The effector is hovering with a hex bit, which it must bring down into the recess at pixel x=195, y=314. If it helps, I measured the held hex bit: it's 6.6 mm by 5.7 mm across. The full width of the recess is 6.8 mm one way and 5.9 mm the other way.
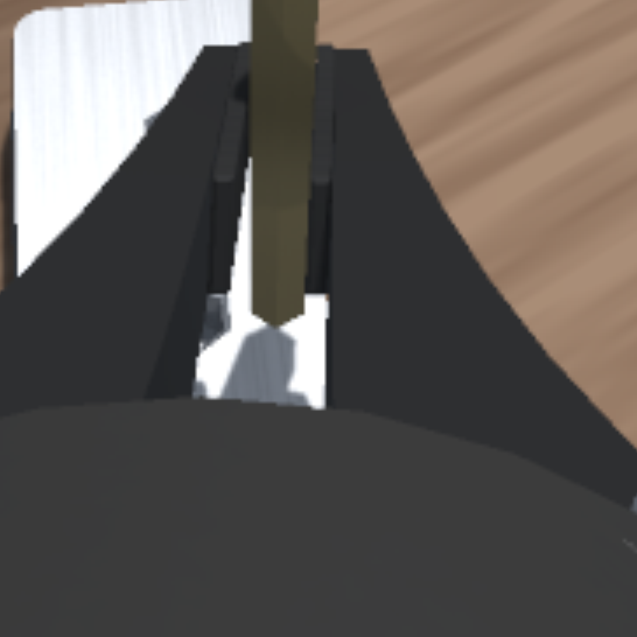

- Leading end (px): [278, 299]
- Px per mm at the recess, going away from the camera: 9.3
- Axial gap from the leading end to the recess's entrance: 7 mm
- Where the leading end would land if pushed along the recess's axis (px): [270, 332]
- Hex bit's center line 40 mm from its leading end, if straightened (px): [327, 79]
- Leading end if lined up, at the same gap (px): [201, 280]

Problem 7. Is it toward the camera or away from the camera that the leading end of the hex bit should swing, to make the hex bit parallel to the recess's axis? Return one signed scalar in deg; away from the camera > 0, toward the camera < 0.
-1

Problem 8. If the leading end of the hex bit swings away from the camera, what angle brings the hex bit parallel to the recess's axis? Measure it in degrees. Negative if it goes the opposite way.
-1

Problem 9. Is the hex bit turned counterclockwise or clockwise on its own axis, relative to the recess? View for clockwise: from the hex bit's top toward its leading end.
Clockwise

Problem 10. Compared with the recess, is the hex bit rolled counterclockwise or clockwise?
Clockwise

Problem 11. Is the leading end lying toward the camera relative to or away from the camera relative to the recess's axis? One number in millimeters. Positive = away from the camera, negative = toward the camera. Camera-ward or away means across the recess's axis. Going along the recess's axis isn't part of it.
-1

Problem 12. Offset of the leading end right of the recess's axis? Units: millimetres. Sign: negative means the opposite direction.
8

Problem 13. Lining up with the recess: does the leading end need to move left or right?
Left

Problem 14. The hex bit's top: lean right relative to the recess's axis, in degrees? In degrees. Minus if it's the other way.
-6

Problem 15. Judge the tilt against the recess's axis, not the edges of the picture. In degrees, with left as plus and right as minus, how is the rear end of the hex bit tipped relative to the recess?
+6°
